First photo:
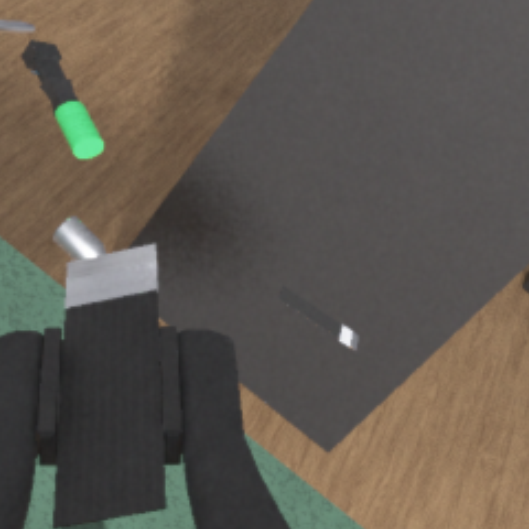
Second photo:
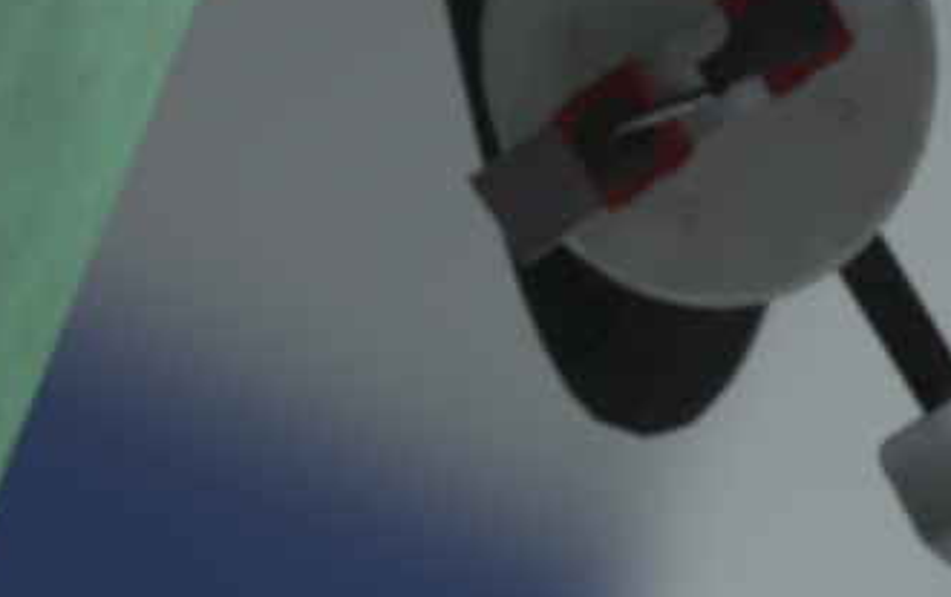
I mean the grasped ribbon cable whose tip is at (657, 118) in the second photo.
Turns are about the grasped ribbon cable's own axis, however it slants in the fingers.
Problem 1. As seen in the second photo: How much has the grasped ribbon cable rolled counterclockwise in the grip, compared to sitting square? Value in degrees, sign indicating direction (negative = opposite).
-14
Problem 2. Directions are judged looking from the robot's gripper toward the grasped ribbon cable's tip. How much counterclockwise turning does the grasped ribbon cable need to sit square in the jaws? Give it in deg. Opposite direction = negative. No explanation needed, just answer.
-14
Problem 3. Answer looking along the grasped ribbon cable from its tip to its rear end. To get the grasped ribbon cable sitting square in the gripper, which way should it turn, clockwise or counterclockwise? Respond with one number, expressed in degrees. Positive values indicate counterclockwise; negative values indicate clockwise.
14
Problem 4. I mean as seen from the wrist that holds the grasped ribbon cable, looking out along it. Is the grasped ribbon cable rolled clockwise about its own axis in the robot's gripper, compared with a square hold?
No
